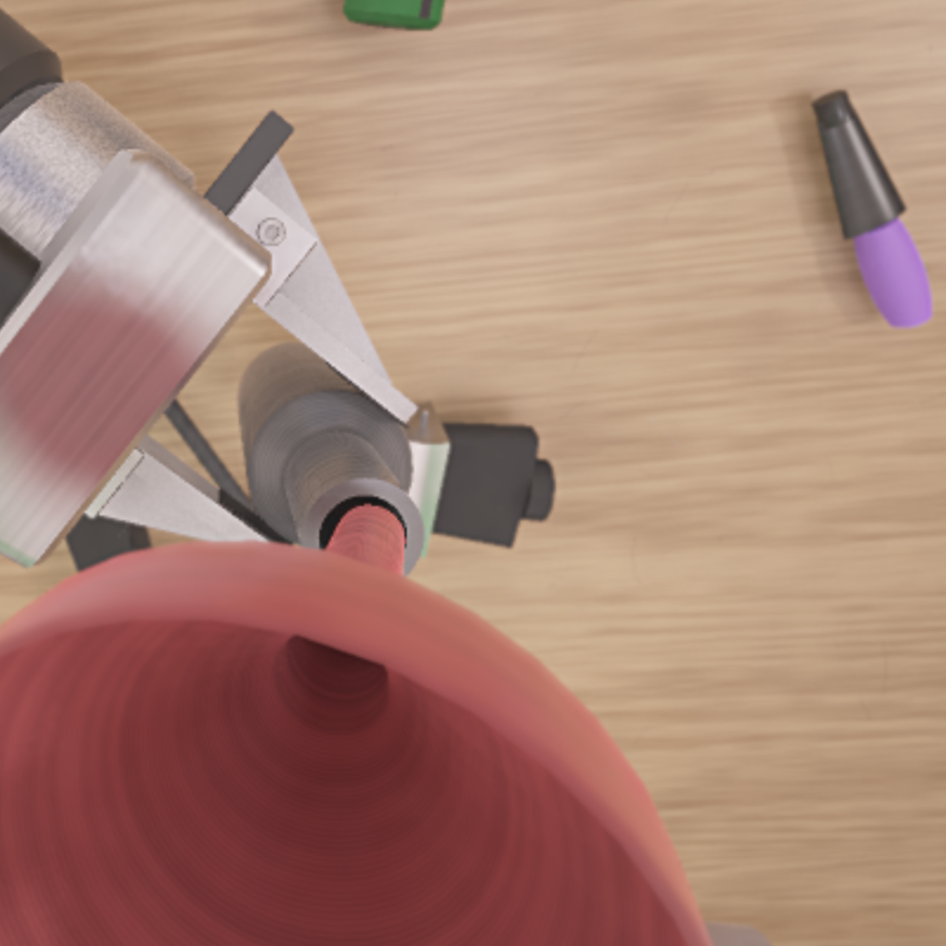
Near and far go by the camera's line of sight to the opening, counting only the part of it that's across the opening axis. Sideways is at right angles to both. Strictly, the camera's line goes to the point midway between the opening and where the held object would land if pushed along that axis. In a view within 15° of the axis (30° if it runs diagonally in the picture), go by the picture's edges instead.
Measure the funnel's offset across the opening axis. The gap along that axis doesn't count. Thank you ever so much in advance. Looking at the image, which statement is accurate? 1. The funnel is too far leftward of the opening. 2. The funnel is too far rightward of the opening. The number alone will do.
2
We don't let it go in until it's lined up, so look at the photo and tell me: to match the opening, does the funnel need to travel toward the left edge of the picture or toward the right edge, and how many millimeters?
Toward the left edge, 1 mm
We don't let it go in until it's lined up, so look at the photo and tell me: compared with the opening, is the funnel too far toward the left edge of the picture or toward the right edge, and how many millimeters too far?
Toward the right edge, 1 mm
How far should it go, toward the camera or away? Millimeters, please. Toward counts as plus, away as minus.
-2 mm
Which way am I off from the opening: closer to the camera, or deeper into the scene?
Closer to the camera.
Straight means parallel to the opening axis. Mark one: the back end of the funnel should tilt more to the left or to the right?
right
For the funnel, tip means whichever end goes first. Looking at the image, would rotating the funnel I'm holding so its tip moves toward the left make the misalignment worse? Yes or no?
No
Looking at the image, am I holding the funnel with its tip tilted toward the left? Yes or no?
No
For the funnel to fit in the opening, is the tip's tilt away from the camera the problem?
Yes
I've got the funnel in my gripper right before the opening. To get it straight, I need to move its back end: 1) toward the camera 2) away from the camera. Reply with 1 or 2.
2
